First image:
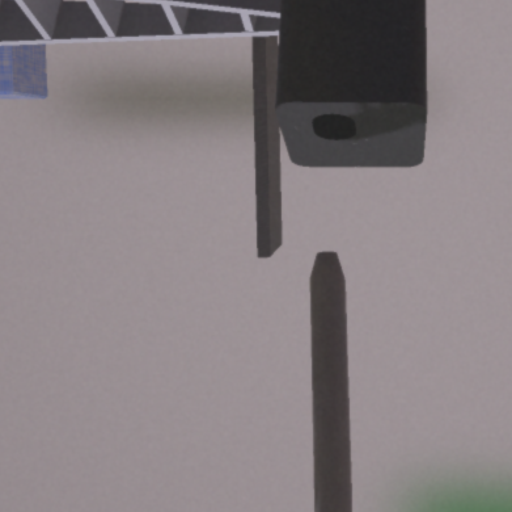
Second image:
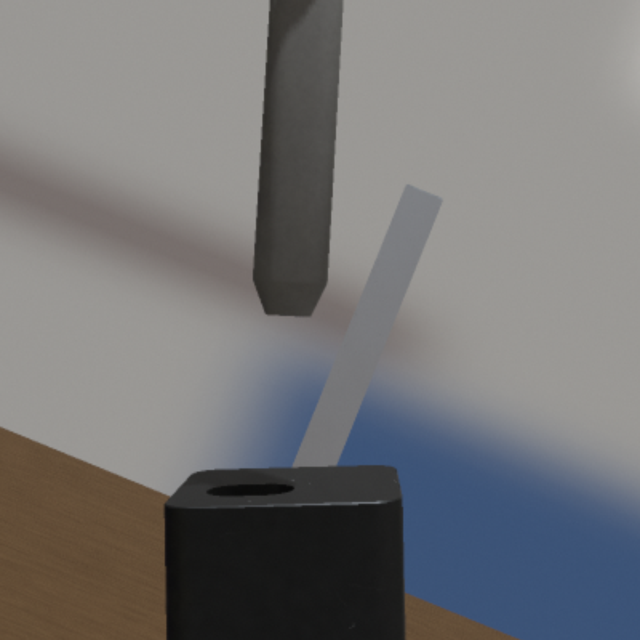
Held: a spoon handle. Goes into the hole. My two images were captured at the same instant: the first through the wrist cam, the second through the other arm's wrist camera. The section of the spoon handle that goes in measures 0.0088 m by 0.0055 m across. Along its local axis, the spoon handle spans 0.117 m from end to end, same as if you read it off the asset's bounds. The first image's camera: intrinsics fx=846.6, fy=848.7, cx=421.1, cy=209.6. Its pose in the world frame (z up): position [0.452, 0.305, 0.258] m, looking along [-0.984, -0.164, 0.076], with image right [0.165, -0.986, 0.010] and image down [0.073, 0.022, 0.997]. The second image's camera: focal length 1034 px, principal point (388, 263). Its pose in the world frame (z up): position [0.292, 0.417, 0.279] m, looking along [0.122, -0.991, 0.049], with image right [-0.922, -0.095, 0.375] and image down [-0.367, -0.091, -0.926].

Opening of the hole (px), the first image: (334, 127)
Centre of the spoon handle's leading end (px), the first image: (327, 254)
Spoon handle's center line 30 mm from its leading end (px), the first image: (332, 447)
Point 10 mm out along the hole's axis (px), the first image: (332, 184)
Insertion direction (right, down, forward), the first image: [-0.01, -0.95, 0.33]
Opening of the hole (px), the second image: (250, 489)
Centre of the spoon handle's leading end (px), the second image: (288, 315)
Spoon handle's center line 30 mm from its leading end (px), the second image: (303, 62)
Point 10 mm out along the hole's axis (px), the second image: (248, 404)
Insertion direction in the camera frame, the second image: [0.02, 1.00, -0.03]
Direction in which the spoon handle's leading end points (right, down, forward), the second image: [-0.05, 1.00, -0.08]
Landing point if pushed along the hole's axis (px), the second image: (291, 490)
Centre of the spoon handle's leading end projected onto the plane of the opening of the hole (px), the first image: (330, 139)
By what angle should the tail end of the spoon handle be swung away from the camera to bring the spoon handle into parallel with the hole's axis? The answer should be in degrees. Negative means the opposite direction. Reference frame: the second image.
-2
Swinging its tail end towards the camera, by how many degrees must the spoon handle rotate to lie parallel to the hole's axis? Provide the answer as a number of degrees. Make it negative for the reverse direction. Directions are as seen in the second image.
2
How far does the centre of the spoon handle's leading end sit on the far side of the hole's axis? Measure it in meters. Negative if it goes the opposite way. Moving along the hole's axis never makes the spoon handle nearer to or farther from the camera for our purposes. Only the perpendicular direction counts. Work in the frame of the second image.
-0.0014
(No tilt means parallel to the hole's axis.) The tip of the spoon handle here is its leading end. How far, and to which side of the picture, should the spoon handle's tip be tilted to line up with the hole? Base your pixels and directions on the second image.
5° to the right
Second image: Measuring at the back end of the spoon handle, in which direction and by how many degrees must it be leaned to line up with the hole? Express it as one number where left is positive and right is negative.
+5°
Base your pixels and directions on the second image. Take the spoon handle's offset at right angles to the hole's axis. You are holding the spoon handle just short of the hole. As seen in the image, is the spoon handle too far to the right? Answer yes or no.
Yes
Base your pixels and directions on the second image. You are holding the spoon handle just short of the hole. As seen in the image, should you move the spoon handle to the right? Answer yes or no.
No
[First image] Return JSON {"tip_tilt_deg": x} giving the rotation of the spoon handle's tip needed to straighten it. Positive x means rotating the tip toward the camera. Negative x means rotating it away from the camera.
{"tip_tilt_deg": -4}
